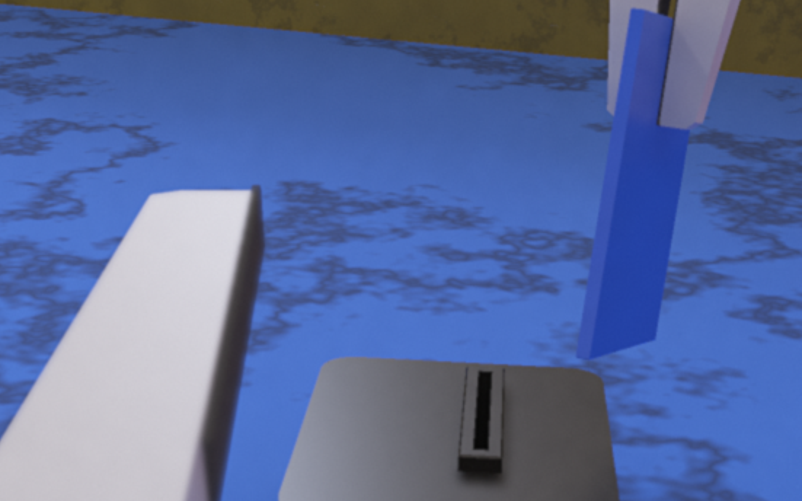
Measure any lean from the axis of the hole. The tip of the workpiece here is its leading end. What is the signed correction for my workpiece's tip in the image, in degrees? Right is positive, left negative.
5°
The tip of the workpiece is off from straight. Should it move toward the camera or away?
away
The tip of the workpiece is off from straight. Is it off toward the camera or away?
toward
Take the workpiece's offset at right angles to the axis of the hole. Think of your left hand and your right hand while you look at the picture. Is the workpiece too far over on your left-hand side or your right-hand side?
It's too far over on the right-hand side.
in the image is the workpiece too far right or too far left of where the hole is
too far right
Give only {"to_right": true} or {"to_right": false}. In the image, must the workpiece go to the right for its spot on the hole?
{"to_right": false}
